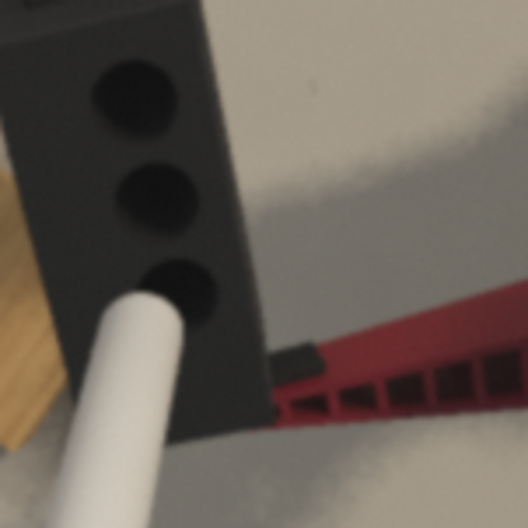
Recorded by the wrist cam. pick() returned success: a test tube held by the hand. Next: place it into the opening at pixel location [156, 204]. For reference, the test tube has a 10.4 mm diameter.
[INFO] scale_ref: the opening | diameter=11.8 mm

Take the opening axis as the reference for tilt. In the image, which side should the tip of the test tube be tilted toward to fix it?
Left
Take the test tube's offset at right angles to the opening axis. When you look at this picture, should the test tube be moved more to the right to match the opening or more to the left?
right
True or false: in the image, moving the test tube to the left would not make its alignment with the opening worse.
False
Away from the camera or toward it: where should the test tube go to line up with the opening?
Toward it
